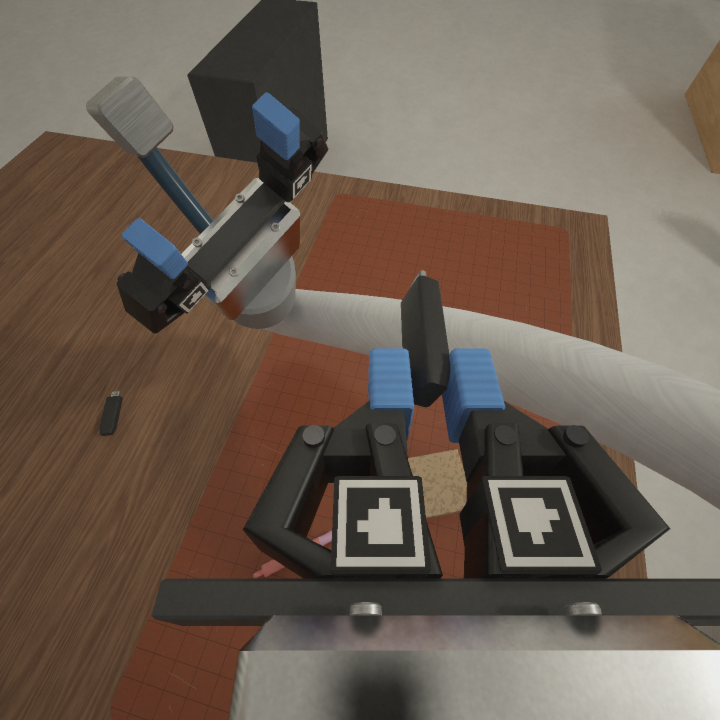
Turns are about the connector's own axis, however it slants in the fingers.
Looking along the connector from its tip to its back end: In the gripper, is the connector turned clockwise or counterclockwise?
counterclockwise
